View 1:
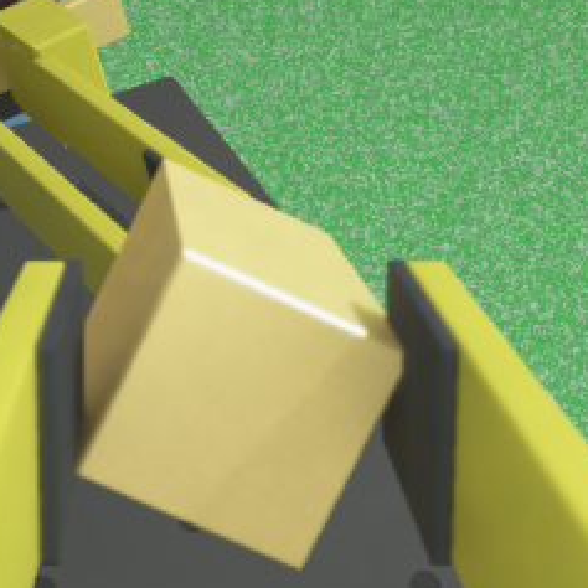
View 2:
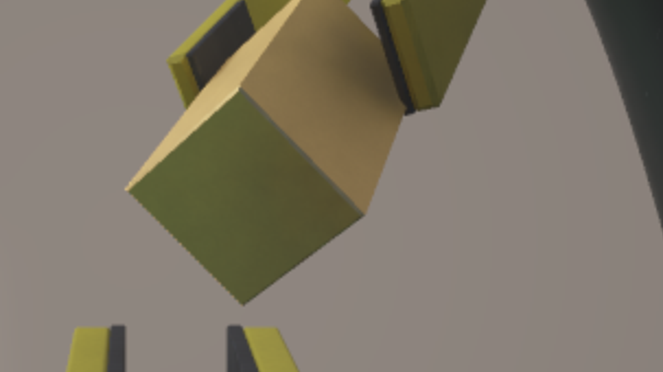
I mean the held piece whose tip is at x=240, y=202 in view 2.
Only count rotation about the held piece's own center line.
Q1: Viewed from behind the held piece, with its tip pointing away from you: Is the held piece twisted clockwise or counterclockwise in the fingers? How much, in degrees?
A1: Clockwise, 26°

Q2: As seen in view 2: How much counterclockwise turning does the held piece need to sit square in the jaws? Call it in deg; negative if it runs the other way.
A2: -26

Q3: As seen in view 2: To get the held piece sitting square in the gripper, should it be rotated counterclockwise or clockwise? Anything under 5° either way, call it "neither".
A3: Clockwise

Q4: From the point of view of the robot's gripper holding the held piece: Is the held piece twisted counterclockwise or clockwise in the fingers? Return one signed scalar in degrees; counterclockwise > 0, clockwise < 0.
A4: -26

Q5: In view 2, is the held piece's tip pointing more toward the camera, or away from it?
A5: Toward
